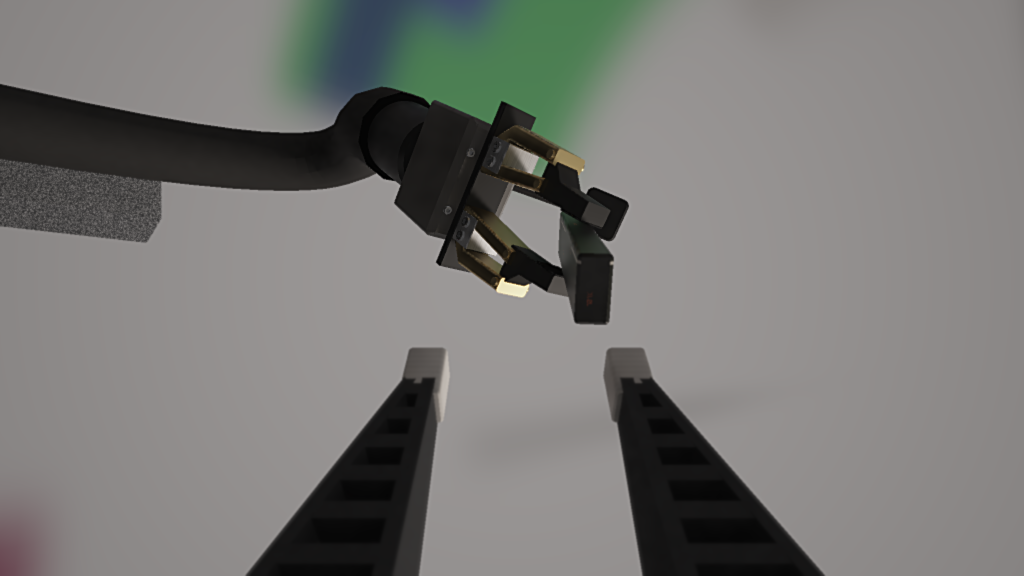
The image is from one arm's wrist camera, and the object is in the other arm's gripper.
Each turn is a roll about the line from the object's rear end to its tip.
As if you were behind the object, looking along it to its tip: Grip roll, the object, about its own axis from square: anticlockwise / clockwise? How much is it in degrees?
22 degrees clockwise
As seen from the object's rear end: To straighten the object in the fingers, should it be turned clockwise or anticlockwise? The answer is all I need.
Anticlockwise
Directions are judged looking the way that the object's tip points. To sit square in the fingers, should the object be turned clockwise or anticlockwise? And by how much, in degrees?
22 degrees anticlockwise
